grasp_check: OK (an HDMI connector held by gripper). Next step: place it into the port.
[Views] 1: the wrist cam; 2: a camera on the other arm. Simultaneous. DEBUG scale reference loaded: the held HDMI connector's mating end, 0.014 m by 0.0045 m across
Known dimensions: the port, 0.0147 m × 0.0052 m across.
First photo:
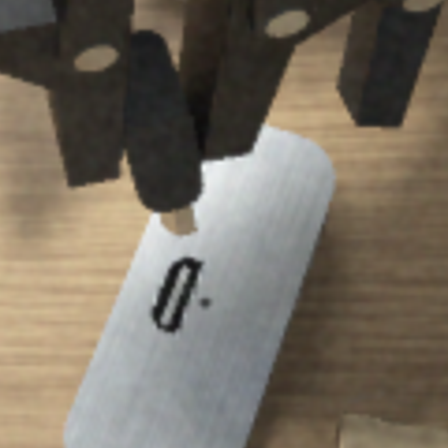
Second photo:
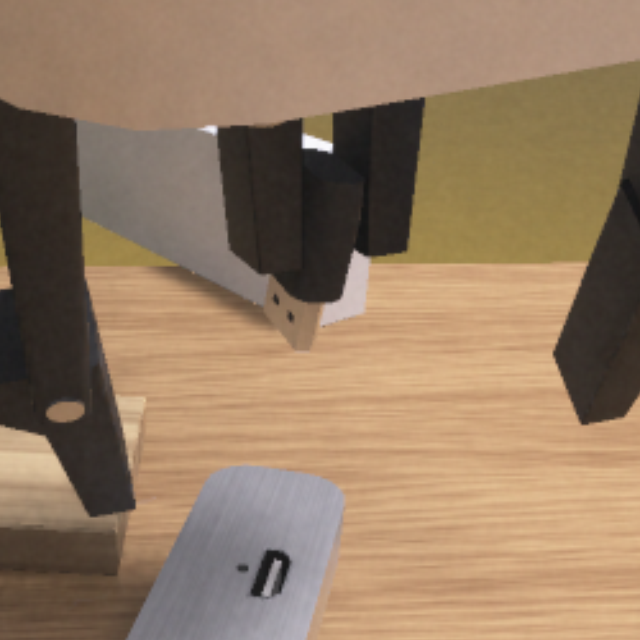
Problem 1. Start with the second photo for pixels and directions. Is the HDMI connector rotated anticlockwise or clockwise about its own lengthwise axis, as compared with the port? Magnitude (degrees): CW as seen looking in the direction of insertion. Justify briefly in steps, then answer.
Across its leading end, its midline runs from (278, 331) to (303, 331)
Matched to the port, that would run from (277, 328) to (304, 335)
So it's rolled about 34° anticlockwise
So: Anticlockwise, 34°
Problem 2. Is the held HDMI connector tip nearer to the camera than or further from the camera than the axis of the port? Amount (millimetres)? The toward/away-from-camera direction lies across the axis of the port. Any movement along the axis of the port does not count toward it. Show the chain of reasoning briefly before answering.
The second photo: leading end at (290, 331), port at (272, 574)
The first photo: leading end at (169, 196), port at (175, 293)
Let g be the gap along the axis, d the offset away from the second photo's camera, and s the offset to the right in the second photo
s ≈ 0.1 mm
In the second photo it looks 39.6 mm out along the axis: 0.81 g + 0.59 d = 39.6
In the first photo it looks 13.7 mm out along the axis: 0.41 g - 0.9 d + 0.16 s = 13.7
Solving: g = 45.0 mm, d = 5.3 mm
So: Further, 5.3 mm
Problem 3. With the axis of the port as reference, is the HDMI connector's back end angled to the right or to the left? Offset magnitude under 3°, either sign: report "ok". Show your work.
Leading end at (290, 331)
20 mm back along its center line: (315, 216)
If it were straight, that would be at (299, 213)
The difference has a component of 16.0 px to the right
At about 6.47 px/mm, that's 16.0 / 6.47 = 2.5 mm
Its back end leans asin(2.5 / 20) = 7° that way, so its leading end points to the left
So: Right
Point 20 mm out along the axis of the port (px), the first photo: (176, 242)
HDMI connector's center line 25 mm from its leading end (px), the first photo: (147, 92)
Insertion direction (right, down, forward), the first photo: [0.11, 0.51, 0.86]
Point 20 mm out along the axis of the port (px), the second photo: (279, 479)
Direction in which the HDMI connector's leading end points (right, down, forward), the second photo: [-0.16, 0.84, 0.53]
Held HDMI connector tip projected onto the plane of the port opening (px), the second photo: (273, 557)
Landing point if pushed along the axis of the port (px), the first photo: (169, 321)
